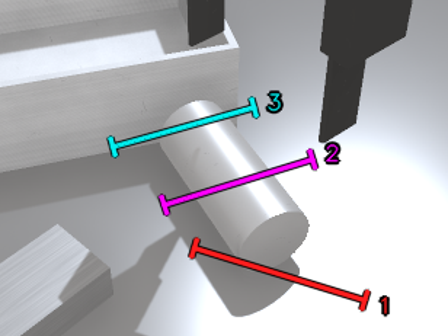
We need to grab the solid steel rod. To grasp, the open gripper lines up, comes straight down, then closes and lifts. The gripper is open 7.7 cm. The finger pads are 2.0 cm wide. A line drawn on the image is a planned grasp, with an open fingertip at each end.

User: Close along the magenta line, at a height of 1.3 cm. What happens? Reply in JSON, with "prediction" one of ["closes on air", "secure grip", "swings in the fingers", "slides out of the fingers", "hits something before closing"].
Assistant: {"prediction": "secure grip"}
